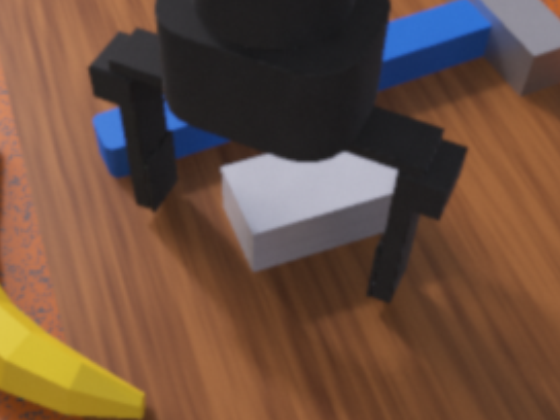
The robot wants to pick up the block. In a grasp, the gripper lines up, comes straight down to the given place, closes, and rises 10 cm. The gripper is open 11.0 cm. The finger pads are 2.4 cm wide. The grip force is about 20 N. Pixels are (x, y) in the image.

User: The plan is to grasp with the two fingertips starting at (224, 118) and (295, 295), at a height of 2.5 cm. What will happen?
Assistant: It's held firmly, and lifts cleanly.
